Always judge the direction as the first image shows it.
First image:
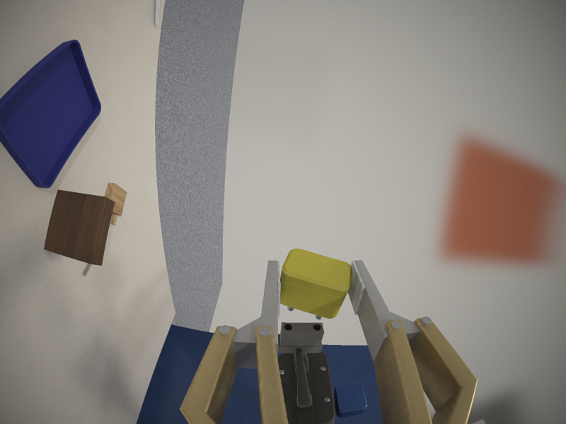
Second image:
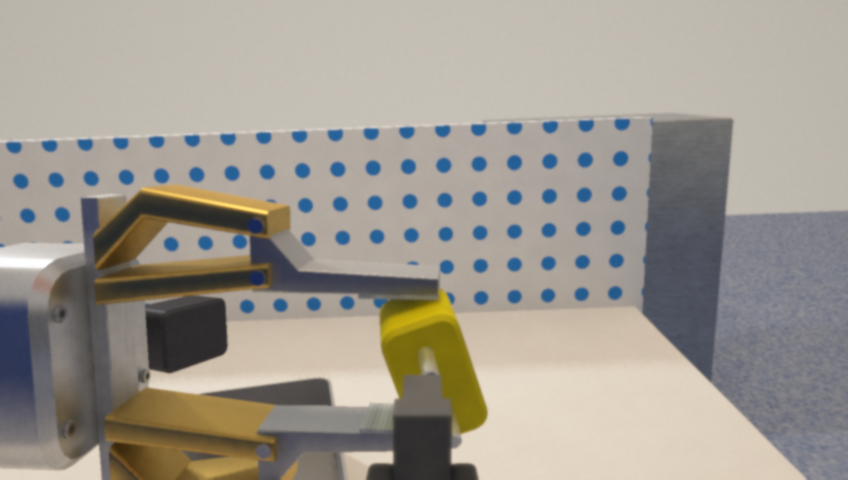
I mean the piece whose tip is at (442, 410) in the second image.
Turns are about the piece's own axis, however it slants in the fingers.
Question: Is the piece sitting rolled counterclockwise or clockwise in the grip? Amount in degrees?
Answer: clockwise, 19°
